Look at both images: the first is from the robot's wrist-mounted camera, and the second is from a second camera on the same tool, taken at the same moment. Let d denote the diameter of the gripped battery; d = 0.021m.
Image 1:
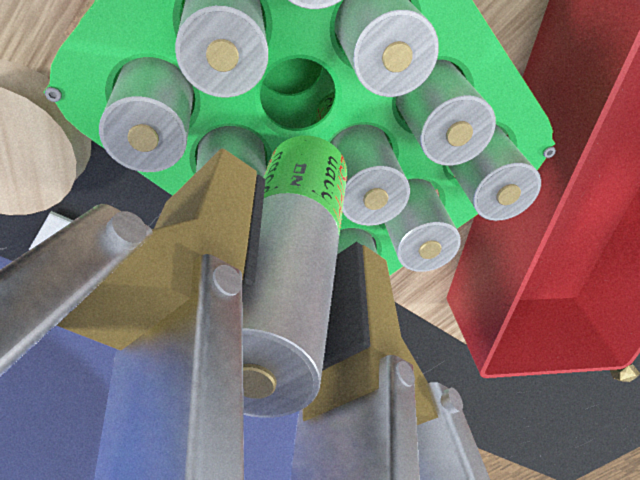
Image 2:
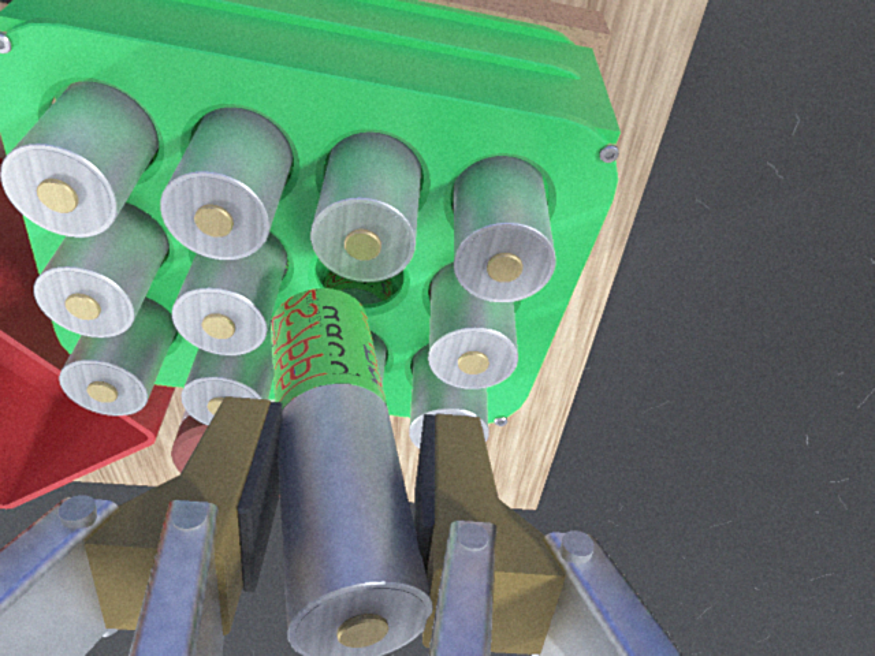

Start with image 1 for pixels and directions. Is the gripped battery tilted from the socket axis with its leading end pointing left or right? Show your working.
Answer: Leading end at [308, 171]
50 mm back along its center line: [275, 294]
If it were straight, that would be at [338, 307]
The difference has a component of 57.2 px left
At about 5.21 px/mm, that's 57.2 / 5.21 = 11.0 mm
Its tail end leans asin(11.0 / 50) = 13° that way, so its leading end points right
Answer: Right
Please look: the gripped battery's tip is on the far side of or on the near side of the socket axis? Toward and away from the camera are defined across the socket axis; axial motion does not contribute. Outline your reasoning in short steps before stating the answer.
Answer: Image 1: leading end at [308, 171], socket at [298, 98]
Image 2: leading end at [319, 326], socket at [358, 279]
Let g be the gap along the axis, d the offset away from image 1's camera, and s the offset to the right in image 1
s ≈ -2.2 mm
In image 1 it looks 18.8 mm out along the axis: 0.42 g + 0.91 d + 0.02 s = 18.8
In image 2 it looks 11.5 mm out along the axis: 0.65 g - 0.38 d + 0.65 s = 11.5
Solving: g = 25.2 mm, d = 9.1 mm
Answer: Far side
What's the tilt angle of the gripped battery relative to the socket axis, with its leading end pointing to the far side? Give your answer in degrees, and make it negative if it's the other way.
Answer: 7
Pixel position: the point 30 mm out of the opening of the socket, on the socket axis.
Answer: [311, 148]
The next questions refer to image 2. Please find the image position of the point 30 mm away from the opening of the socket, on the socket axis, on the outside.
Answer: [345, 366]
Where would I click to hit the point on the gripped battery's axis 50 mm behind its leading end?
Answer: [346, 512]
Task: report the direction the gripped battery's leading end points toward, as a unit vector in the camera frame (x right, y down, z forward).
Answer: [-0.21, -0.62, 0.76]
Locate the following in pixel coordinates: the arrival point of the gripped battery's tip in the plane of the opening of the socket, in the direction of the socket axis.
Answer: [334, 255]
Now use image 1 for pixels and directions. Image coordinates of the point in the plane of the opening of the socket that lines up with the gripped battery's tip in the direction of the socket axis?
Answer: [298, 127]
